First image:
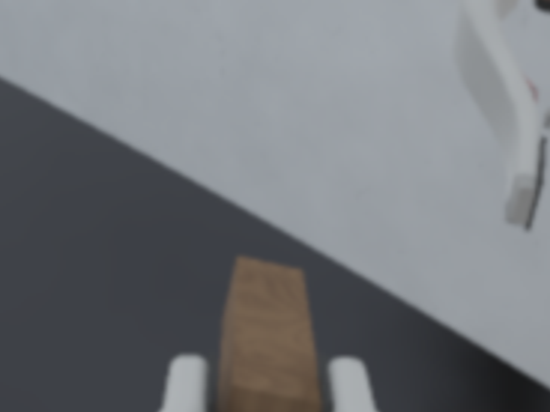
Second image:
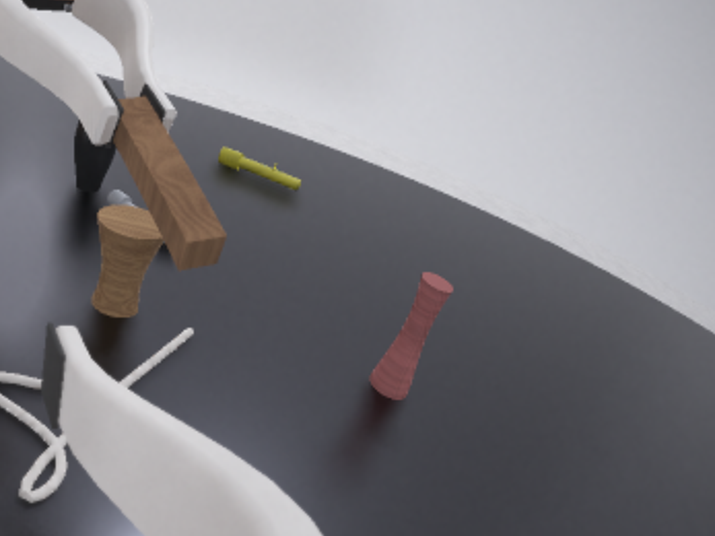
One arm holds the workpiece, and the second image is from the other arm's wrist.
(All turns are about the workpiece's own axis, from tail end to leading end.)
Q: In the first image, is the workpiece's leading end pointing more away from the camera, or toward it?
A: away
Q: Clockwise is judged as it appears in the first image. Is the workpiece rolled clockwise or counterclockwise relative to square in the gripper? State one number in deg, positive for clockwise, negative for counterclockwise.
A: 12
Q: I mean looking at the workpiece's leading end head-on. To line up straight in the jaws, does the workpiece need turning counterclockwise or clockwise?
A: clockwise
